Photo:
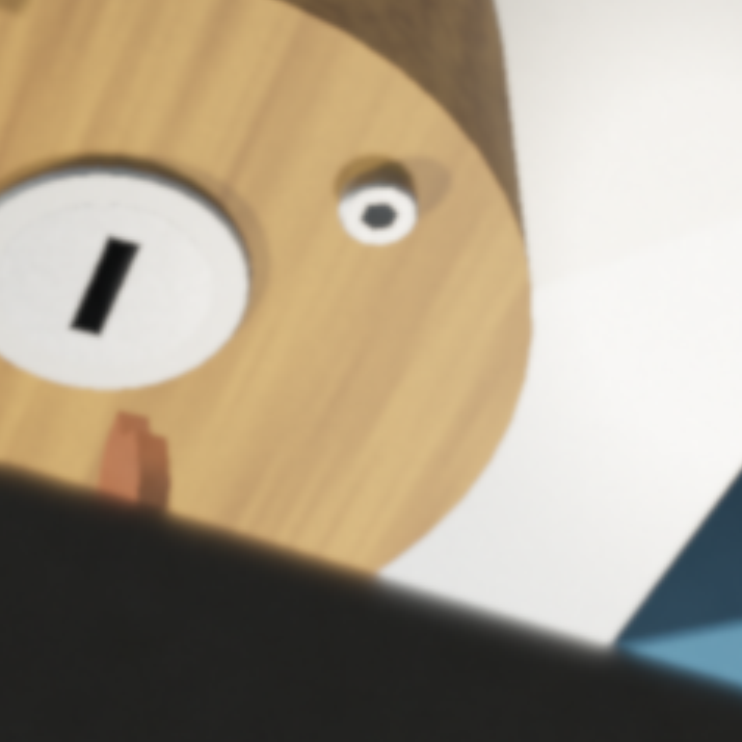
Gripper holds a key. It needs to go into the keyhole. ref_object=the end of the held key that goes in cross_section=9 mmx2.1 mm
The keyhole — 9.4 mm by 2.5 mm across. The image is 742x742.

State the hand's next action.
Swing the key's tail end 3.6 degrees to the left and 9.3 degrees away from the viewer, pivoting on its leading end. Shift the key 1.7 mm to the left and 4.0 mm away from the viewer. Then guide it straight in.

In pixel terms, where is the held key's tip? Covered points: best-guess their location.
(127, 429)

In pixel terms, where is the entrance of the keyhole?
(104, 286)

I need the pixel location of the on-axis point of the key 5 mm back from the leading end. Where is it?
(131, 477)

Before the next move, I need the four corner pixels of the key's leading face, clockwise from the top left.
(118, 409), (149, 417), (136, 449), (105, 442)

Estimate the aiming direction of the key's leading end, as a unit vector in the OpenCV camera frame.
[-0.10, -0.70, 0.70]

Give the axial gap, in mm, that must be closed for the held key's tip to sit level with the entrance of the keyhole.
17.5 mm

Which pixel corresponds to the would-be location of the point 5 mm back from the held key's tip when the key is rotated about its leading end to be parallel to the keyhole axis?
(126, 486)

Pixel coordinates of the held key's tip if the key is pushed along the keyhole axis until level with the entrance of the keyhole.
(128, 243)

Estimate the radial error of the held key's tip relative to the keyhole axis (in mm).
4.3 mm

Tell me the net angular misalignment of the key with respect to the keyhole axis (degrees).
10.0 degrees
